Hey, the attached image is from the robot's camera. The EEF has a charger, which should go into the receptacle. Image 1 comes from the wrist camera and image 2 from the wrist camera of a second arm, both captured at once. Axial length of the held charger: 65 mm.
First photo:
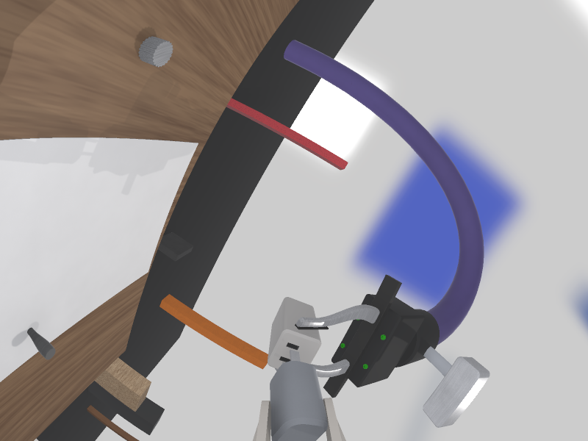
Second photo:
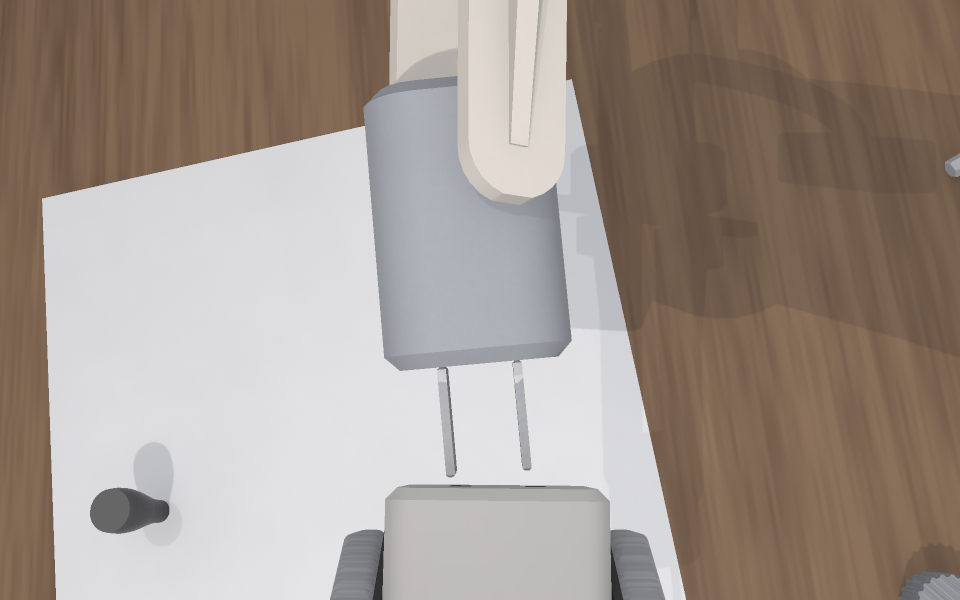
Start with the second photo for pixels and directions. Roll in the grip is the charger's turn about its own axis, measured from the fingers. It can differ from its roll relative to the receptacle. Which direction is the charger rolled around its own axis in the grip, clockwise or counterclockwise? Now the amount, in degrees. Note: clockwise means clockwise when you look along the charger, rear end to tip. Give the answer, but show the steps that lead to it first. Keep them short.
Across its tip, its midline runs from (447, 475) to (531, 468)
Square in the fingers, that would run from (450, 477) to (526, 466)
So it's rolled about 27° clockwise
Final answer: 27° clockwise
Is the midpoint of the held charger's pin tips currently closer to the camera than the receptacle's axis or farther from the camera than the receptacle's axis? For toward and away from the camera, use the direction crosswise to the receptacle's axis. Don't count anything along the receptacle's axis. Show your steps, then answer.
The second photo: tip at (489, 471), receptacle at (498, 486)
The first photo: tip at (290, 357), receptacle at (289, 353)
Let g be the gap along the axis, d the offset away from the second photo's camera, and s the offset to the right in the second photo
s ≈ -1.5 mm
In the second photo it looks 2.4 mm out along the axis: 1.0 g + 0.02 d = 2.4
In the first photo it looks 0.8 mm across the axis (right is positive): -0.92 d + 0.39 s = 0.8
Solving: g = 2.4 mm, d = -1.5 mm
Final answer: Closer
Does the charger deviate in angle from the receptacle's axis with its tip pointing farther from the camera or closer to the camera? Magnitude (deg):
7° farther
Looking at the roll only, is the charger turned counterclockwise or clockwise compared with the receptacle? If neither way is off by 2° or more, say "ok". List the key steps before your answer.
Across its tip, its midline runs from (447, 475) to (531, 468)
Matched to the receptacle, that would run from (447, 475) to (531, 467)
So it's rolled about 1° clockwise
Final answer: ok
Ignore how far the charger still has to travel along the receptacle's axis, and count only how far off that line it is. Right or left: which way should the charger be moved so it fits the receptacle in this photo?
right
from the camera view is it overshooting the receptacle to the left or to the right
to the left
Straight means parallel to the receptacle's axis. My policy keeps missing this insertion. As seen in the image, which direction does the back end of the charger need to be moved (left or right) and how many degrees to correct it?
Right, 6 degrees
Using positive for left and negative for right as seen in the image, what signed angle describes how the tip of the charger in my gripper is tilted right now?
-6°
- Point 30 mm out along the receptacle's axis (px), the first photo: (289, 380)
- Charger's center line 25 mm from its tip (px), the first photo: (293, 383)
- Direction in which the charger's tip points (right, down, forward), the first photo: [-0.08, -0.24, 0.97]
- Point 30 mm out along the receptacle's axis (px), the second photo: (499, 312)
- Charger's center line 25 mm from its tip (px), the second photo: (475, 324)
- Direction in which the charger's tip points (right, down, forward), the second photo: [0.09, 0.99, -0.07]
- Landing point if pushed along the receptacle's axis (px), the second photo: (489, 486)
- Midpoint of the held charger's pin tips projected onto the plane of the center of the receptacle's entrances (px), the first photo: (290, 355)
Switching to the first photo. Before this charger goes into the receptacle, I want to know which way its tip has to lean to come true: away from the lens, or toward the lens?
Away from the lens
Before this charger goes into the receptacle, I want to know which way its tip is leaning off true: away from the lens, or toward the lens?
Toward the lens
